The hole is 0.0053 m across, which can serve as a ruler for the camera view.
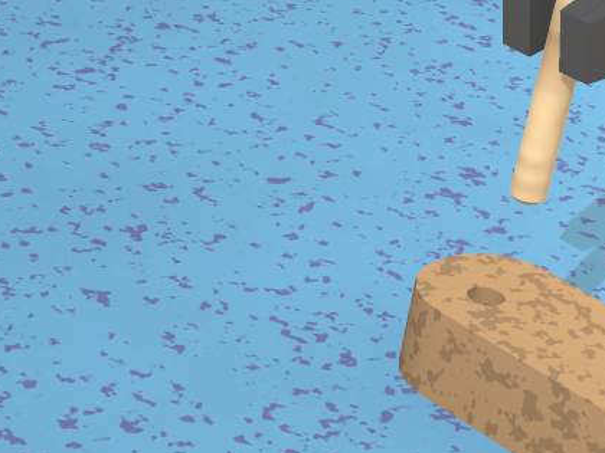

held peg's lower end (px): [526, 198]
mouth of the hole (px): [485, 296]
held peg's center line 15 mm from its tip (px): [552, 97]
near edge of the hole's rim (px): [483, 304]
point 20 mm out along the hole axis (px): [515, 168]
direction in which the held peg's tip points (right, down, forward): [-0.09, 0.82, 0.57]
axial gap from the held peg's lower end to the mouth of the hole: 17.0 mm
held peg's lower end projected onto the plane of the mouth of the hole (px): [501, 307]
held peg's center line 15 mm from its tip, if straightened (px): [550, 96]
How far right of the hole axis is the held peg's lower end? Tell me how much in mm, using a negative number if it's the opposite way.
2.4
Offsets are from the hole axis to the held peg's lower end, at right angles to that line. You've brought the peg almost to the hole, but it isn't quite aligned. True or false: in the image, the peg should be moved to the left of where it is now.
True
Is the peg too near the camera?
Yes
